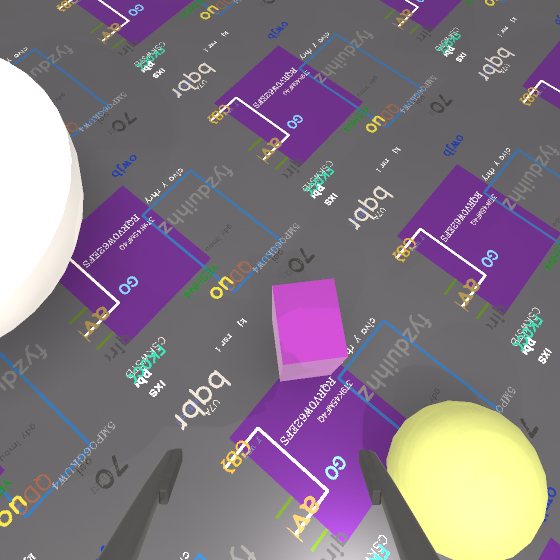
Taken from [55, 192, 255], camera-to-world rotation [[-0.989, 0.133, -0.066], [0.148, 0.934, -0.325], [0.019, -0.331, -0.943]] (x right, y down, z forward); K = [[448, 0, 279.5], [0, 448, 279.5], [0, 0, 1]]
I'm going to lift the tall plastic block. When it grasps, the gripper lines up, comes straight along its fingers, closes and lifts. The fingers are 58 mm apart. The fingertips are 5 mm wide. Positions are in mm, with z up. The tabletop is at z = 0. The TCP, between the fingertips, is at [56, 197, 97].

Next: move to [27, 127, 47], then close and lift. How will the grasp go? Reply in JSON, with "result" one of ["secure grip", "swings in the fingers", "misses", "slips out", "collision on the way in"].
{"result": "secure grip"}

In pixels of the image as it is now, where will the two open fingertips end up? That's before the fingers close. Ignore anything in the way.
[249, 288] and [367, 289]

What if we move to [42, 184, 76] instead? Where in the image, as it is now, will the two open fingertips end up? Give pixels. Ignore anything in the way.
[225, 409] and [376, 410]

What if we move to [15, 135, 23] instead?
[276, 312] and [384, 313]

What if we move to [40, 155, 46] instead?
[229, 348] and [352, 349]

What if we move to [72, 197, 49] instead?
[165, 456] and [302, 457]

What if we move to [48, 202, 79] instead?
[214, 460] and [373, 461]

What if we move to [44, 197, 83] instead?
[221, 447] and [383, 448]

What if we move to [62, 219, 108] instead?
[160, 537] and [361, 537]
